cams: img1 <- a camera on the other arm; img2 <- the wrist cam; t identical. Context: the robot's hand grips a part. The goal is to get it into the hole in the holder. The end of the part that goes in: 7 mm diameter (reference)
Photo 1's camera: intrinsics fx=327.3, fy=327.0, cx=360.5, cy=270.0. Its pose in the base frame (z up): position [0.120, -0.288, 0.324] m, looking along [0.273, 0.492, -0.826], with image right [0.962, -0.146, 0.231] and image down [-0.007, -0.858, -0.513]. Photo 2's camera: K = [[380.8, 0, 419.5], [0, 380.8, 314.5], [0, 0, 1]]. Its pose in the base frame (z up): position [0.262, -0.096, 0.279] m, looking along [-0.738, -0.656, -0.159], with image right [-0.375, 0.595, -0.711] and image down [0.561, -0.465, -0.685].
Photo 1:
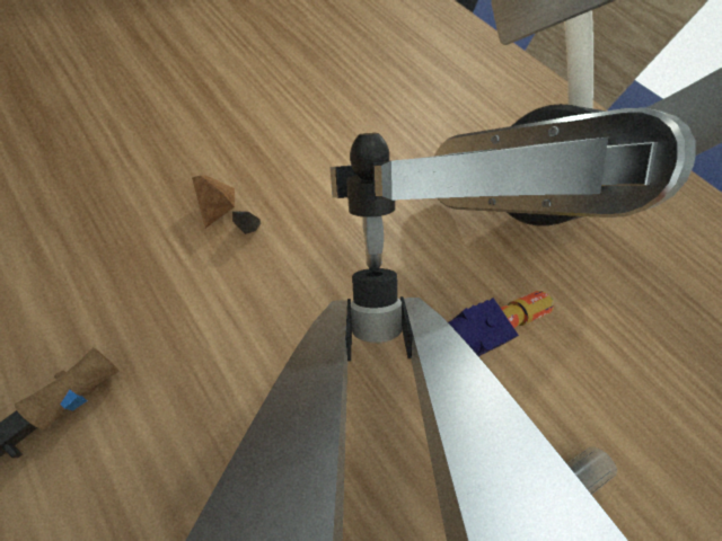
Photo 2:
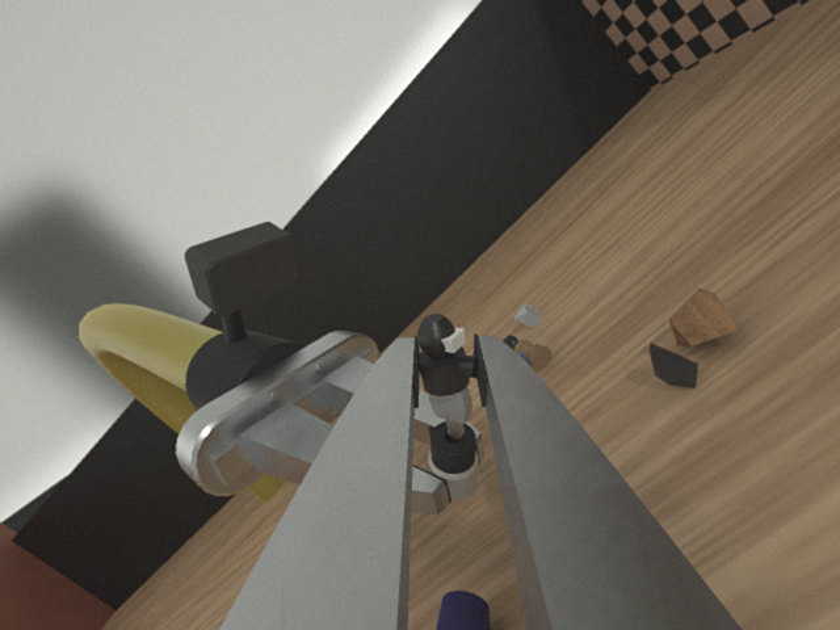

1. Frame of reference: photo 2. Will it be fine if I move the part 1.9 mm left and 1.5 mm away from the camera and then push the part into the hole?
No. Tilt the part's back end 9° right and 6° towards the camera, pivoting on its tip. Then make that move, and push it straight in.
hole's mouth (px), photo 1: (374, 274)
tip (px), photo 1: (374, 269)
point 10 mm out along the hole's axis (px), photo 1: (373, 251)
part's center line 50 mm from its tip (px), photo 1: (369, 150)
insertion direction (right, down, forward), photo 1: [0.06, 0.96, 0.28]
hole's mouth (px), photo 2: (452, 436)
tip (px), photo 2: (457, 436)
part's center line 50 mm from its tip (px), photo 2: (436, 331)
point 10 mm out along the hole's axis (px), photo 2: (452, 419)
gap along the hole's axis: 1.3 mm
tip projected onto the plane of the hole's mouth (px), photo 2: (457, 439)
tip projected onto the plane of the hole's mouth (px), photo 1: (374, 272)
